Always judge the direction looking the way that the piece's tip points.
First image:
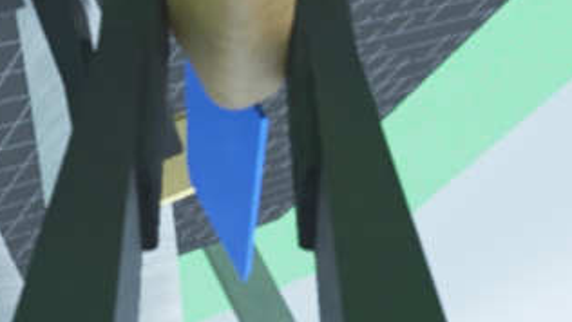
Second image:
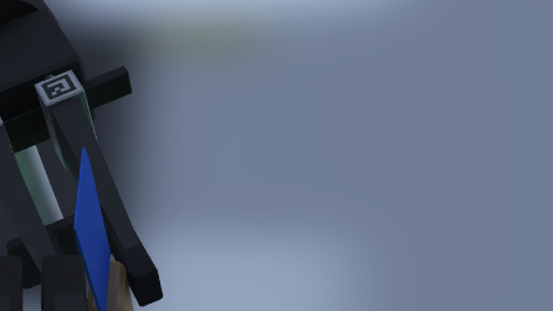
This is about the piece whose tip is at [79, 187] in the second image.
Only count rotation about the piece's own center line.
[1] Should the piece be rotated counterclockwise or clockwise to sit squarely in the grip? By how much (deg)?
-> 28 deg clockwise
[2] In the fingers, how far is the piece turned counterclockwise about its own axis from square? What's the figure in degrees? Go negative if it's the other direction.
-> +28
